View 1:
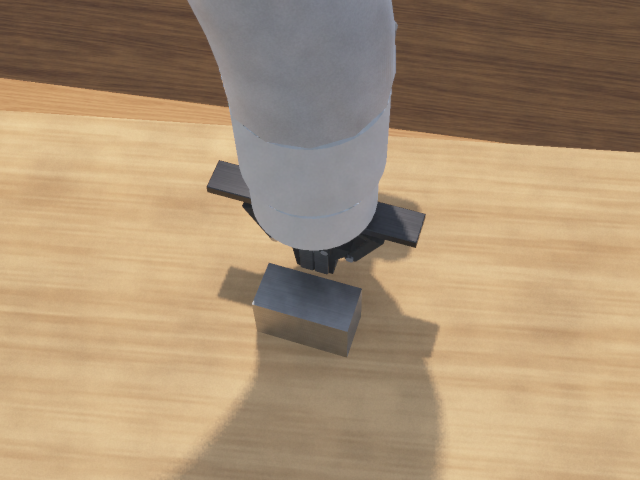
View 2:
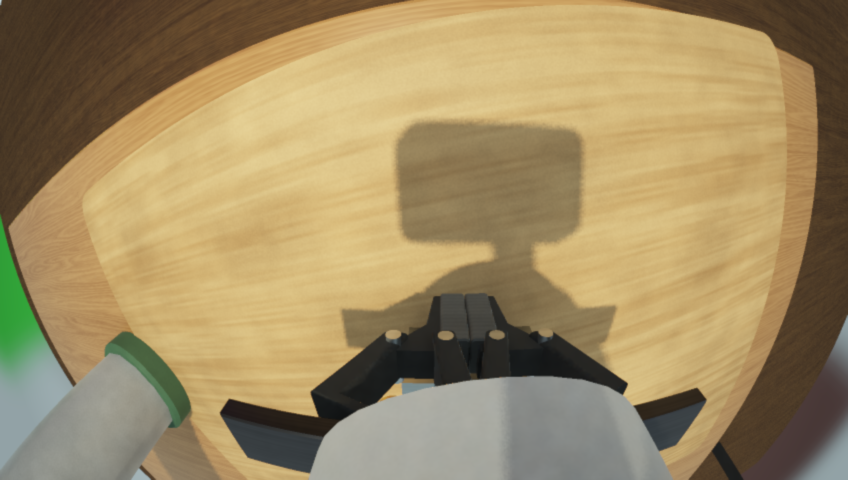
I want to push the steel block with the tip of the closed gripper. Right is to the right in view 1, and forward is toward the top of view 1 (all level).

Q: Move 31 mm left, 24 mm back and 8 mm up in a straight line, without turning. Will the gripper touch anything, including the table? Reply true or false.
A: true
